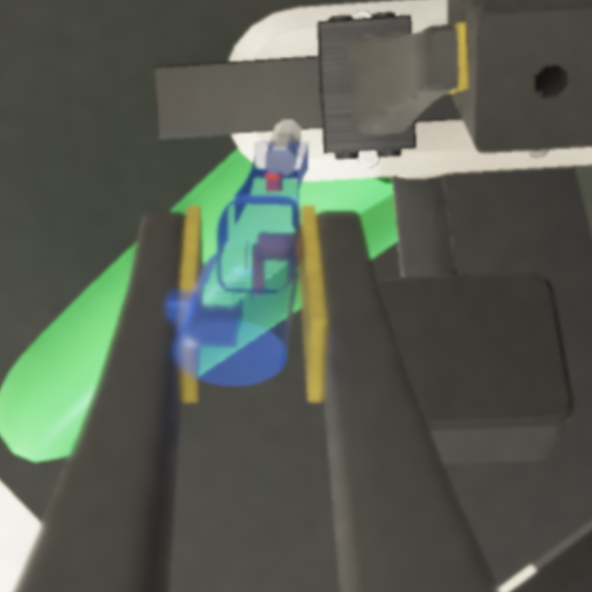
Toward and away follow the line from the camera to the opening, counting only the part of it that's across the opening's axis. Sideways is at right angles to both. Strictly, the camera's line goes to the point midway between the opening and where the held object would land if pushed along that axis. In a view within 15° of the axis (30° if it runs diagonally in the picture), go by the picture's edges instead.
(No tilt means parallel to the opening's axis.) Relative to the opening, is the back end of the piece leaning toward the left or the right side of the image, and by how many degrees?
Toward the left side, 2 degrees
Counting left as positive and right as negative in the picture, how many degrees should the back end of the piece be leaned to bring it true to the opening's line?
-2°
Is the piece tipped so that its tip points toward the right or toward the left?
Its tip points toward the right.
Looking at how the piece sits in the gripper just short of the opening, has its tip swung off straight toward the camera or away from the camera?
Its tip has swung 7° away from the camera.
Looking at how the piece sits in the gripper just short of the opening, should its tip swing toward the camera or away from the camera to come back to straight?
Its tip should swing 7° toward the camera.
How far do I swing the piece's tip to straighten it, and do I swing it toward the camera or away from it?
7°, toward the camera
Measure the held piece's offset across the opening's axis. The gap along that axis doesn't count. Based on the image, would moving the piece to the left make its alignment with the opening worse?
Yes
